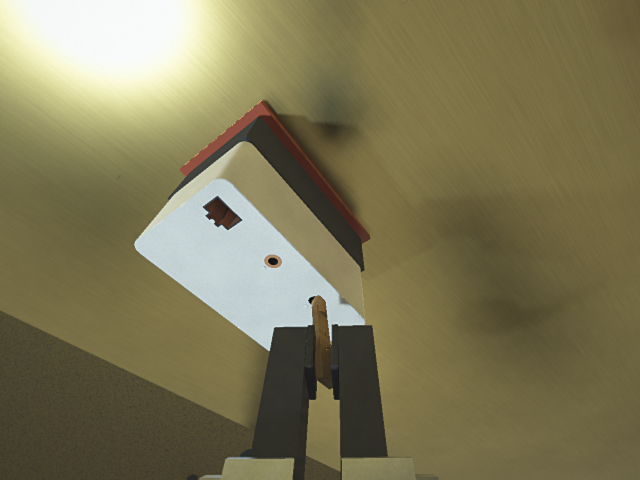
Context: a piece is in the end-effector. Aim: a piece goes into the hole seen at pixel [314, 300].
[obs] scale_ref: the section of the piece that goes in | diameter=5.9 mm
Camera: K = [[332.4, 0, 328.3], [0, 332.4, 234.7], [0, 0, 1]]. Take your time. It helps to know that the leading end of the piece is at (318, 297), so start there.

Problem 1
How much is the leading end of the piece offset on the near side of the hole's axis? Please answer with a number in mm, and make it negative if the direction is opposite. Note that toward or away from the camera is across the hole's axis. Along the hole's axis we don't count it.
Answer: 12.4

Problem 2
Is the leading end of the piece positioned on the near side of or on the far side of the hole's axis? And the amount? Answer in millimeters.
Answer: near side, 12.4 mm

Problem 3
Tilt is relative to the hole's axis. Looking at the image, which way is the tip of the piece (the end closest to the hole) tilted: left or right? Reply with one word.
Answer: left

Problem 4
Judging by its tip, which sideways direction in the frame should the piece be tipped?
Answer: Right

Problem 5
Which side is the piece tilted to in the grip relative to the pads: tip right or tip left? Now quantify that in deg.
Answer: left, 6 degrees
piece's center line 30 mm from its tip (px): (324, 361)
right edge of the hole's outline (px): (321, 301)
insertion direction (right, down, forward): [0.01, -0.57, 0.82]
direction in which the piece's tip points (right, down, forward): [-0.09, -0.59, 0.80]

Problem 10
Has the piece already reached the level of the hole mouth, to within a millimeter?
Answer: no
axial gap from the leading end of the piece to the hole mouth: 9.9 mm
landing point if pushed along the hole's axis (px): (319, 281)
